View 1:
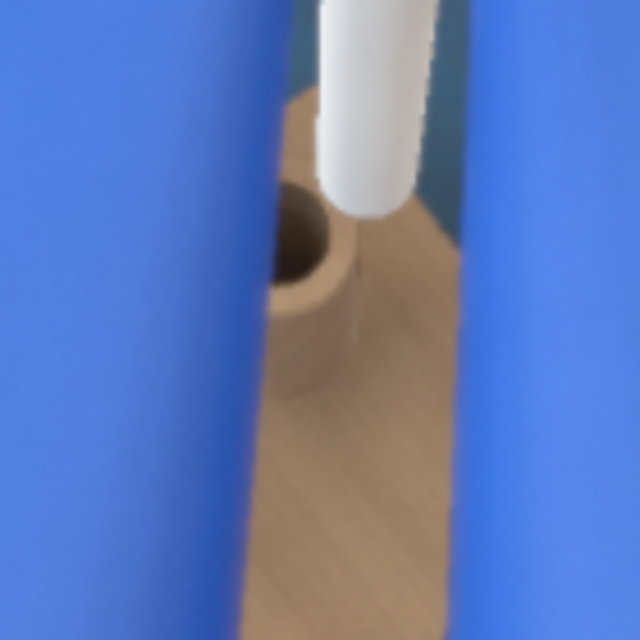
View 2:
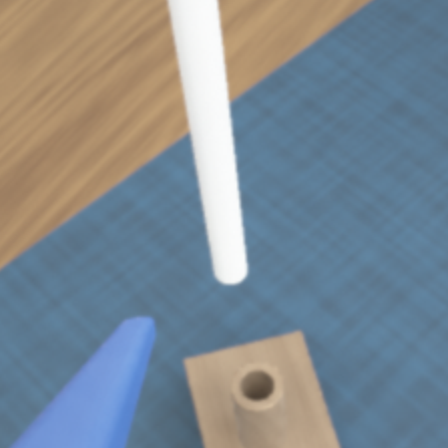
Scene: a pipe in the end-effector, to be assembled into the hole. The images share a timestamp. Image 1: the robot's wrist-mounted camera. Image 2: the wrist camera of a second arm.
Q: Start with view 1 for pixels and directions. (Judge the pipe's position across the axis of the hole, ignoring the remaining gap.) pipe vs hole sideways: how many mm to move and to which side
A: 6.0 mm, left
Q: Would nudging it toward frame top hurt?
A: No
